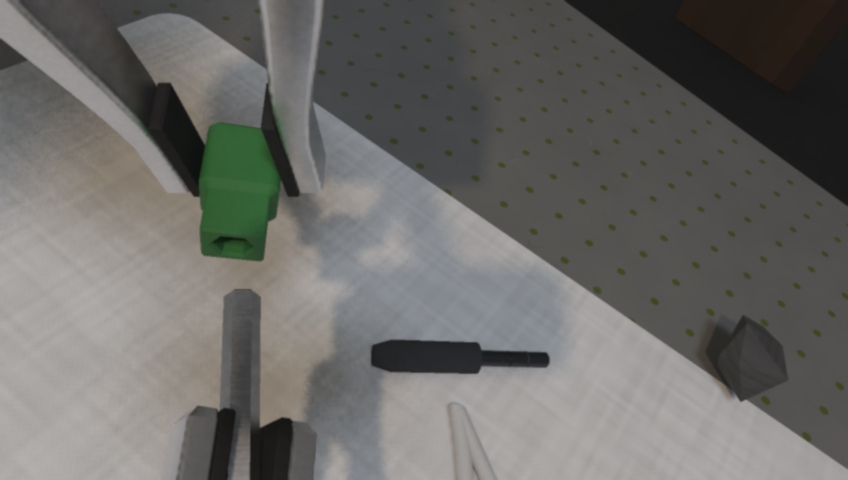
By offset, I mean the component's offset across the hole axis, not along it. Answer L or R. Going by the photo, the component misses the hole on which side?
R
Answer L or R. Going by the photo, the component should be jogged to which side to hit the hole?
L
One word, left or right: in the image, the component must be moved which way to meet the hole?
left
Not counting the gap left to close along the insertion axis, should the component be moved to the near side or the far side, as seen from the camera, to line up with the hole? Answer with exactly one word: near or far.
near
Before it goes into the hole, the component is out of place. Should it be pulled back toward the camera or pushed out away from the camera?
Pulled back
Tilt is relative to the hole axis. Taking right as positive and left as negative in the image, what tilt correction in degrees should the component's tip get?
5°
